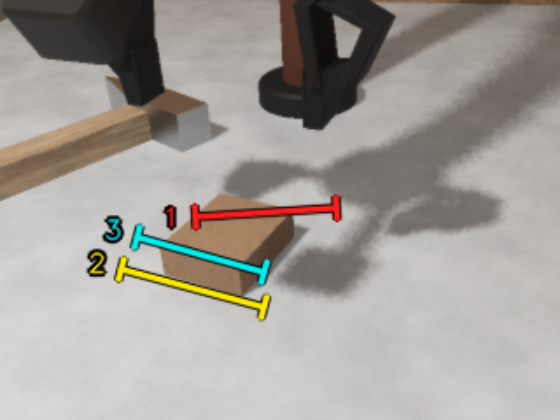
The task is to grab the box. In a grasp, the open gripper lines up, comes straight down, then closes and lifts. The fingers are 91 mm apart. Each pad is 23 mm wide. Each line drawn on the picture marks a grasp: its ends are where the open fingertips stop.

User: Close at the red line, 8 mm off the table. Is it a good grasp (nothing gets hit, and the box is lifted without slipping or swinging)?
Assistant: No.
